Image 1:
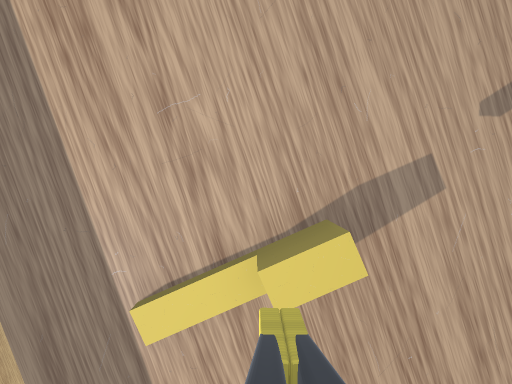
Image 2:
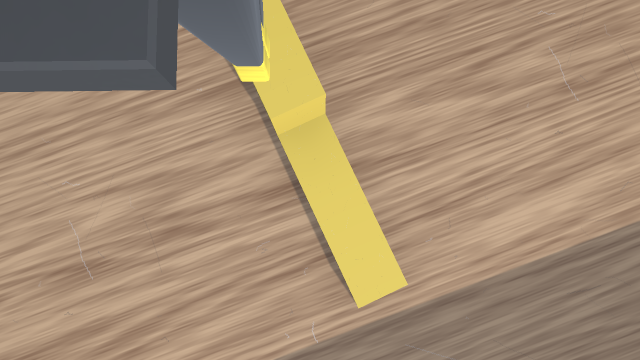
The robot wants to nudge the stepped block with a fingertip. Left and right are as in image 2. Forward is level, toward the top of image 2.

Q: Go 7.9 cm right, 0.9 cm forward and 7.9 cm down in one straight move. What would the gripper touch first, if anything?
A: Nothing
